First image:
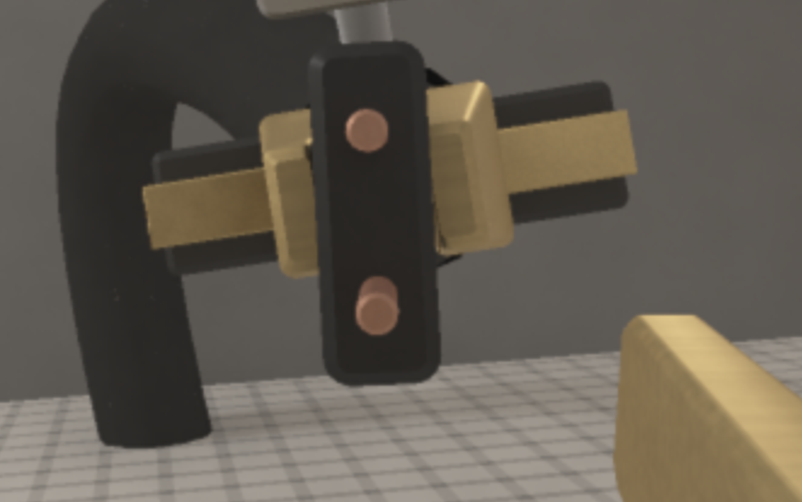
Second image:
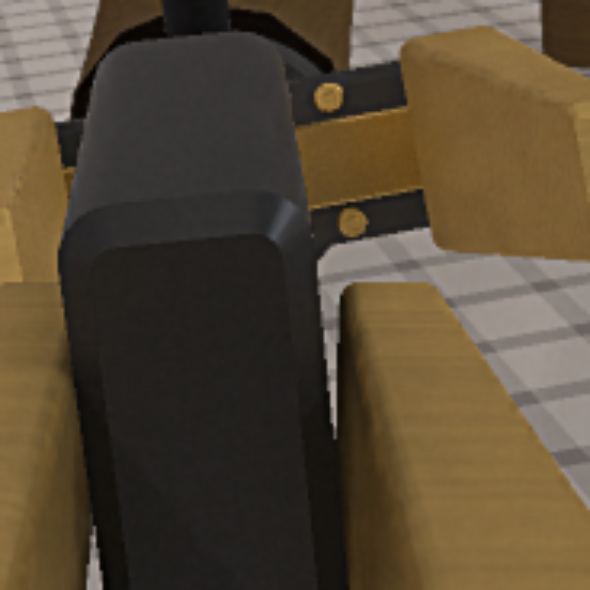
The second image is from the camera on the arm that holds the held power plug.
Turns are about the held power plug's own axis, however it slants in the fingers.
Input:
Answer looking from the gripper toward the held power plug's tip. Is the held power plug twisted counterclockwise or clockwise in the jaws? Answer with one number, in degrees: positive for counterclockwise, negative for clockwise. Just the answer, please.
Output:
6
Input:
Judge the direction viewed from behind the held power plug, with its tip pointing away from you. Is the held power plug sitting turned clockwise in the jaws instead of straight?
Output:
No
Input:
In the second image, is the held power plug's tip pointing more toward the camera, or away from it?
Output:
Away
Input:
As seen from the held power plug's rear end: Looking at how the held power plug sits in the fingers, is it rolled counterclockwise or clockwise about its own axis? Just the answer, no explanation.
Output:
Counterclockwise
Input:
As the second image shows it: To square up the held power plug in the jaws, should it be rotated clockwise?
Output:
Yes
